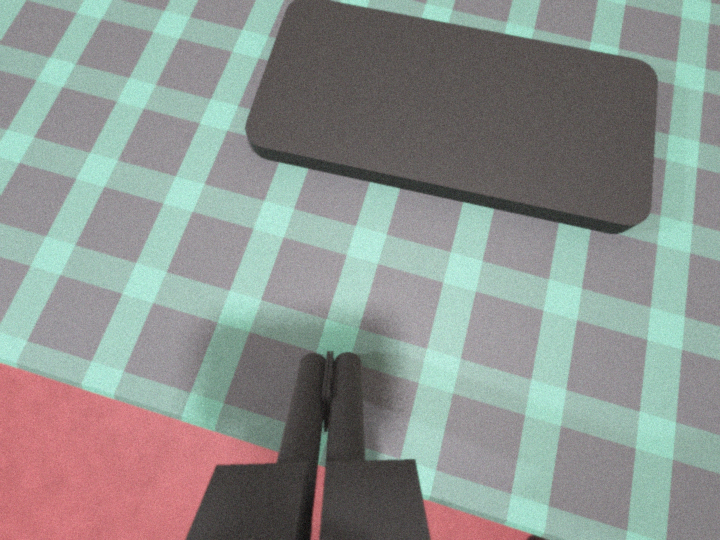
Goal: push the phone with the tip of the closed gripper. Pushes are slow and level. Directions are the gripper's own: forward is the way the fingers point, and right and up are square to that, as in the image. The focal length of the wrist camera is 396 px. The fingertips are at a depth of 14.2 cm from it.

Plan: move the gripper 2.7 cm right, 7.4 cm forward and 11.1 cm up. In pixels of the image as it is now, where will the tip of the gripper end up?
(388, 57)

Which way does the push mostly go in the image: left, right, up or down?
up

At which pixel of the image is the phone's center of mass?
(452, 108)

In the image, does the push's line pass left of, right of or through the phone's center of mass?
Left of it

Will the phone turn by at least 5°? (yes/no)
yes

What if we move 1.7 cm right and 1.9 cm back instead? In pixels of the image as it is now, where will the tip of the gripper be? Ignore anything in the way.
(381, 398)

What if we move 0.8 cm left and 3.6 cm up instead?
(300, 273)

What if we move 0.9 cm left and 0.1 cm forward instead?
(306, 366)

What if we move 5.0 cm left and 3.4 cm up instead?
(173, 281)
